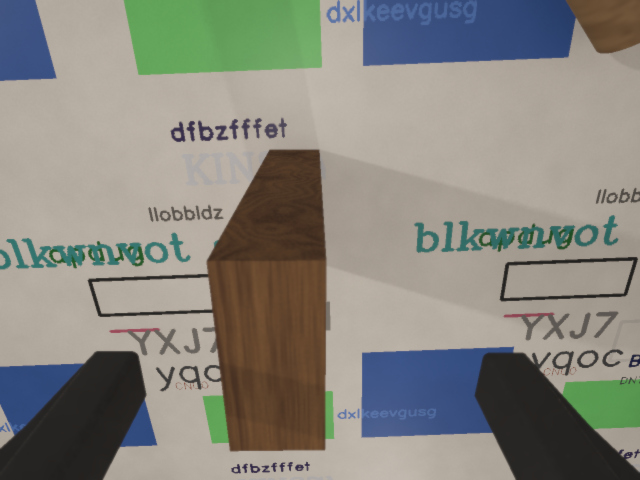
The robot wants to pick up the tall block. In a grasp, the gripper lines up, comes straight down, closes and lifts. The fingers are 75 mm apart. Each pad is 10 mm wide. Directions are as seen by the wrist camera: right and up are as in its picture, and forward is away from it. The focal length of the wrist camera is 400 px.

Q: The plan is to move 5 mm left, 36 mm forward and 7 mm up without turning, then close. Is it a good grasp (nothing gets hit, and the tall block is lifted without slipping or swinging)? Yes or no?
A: Yes

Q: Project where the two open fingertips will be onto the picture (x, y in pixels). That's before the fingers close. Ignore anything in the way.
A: (178, 314) and (418, 316)

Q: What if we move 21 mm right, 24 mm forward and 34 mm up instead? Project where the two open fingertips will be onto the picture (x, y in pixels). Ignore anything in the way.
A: (255, 224) and (517, 226)

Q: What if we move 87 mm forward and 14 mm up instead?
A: (230, 277) and (400, 278)
